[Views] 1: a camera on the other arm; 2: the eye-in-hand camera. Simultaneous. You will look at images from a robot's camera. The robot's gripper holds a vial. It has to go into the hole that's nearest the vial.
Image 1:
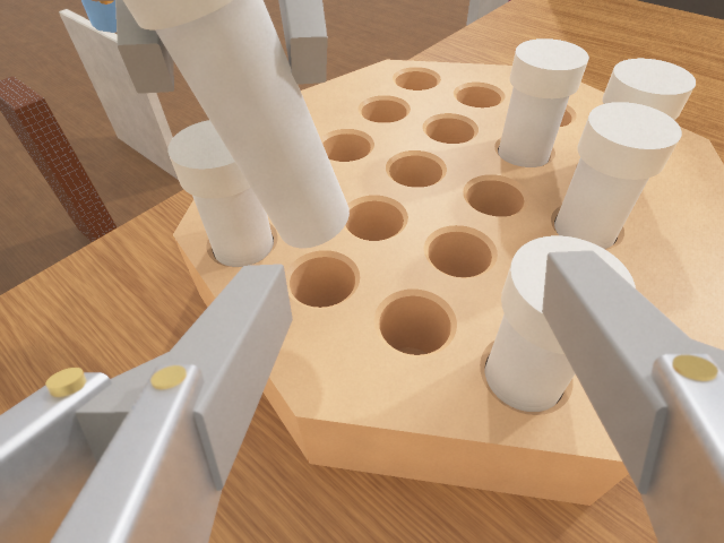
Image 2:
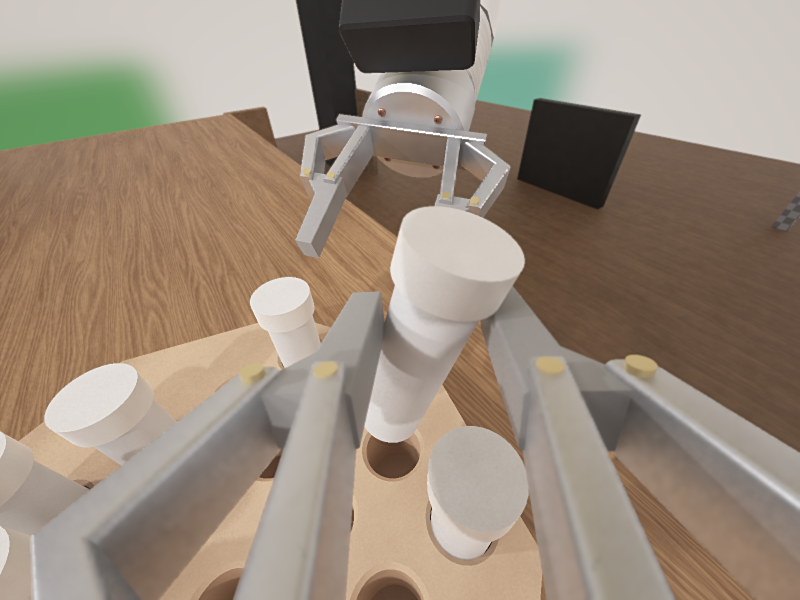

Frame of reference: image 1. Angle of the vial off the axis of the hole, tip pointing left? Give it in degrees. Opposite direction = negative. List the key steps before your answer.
Tip at (314, 221)
50 mm back along its center line: (253, 100)
If it were straight, that would be at (297, 90)
The difference has a component of 45.7 px left
At about 3.58 px/mm, that's 45.7 / 3.58 = 12.8 mm
Its back end leans asin(12.8 / 50) = 15° that way, so its tip points right
=> -15

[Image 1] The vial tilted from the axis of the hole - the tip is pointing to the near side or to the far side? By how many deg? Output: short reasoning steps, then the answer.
If it were straight, the vial would be seen about 48° from end-on
It's seen about 49° from end-on
Its back end leans 49 - 48 = 1° to the far side, so its tip points to the near side
=> 1 degree to the near side
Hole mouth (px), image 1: (322, 277)
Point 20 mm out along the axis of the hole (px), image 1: (317, 244)
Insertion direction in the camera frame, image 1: [0.02, 0.66, 0.75]
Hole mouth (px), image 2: (393, 447)
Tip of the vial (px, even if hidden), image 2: (389, 413)
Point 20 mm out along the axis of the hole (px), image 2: (391, 428)
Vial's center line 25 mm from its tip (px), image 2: (402, 382)
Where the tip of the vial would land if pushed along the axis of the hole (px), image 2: (393, 445)
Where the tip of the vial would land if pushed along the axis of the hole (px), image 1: (322, 279)
